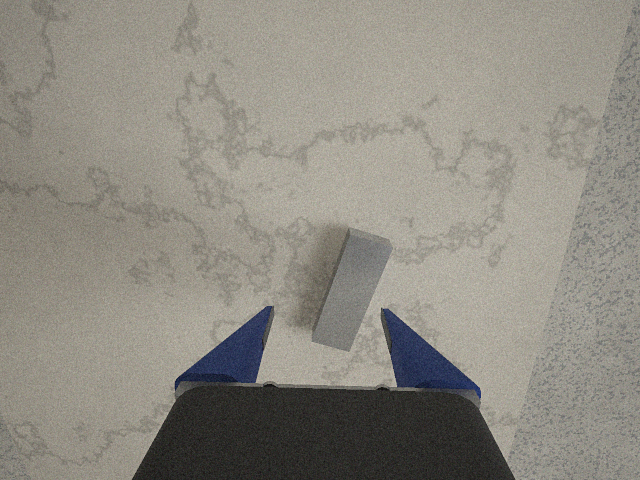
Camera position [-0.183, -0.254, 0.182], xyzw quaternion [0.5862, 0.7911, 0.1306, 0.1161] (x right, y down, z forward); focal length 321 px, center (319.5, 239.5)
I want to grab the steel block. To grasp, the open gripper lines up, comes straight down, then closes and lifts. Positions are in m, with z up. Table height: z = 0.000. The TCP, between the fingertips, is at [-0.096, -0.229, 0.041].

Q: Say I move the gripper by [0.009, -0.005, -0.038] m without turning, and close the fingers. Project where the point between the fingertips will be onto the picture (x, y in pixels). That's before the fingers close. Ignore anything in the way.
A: [315, 287]

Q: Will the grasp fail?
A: Yes.

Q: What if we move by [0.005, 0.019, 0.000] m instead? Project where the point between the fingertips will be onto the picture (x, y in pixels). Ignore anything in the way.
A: [358, 328]
